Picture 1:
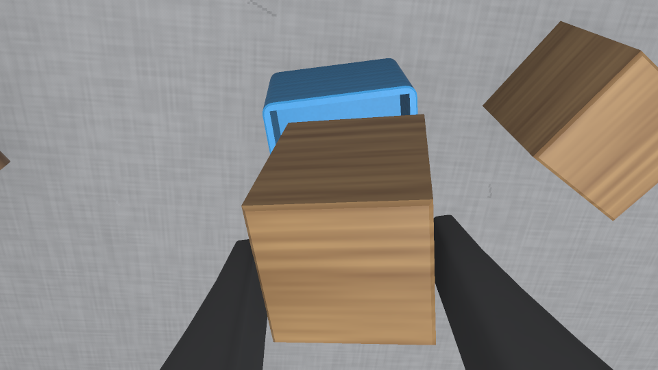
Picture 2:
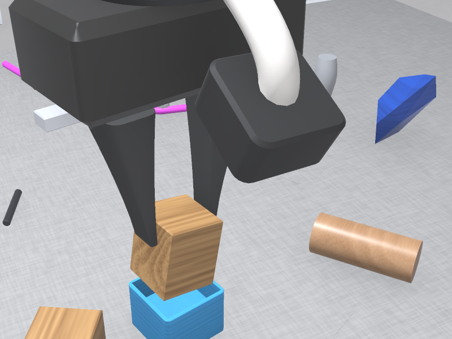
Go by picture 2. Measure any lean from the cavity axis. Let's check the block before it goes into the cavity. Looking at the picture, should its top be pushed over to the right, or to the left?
Left
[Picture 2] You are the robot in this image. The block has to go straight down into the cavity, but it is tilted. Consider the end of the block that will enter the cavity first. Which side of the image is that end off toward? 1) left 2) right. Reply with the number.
1
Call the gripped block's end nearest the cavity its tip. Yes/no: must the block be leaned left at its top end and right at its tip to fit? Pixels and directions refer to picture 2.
yes
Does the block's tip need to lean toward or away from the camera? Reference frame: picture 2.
It needs to lean away from the camera.
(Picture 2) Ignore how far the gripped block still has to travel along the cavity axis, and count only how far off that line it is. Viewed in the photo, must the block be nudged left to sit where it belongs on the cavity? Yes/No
No
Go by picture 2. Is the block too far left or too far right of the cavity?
left
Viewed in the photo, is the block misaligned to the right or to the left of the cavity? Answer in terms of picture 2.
Left
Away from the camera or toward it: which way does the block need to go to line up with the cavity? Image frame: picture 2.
away
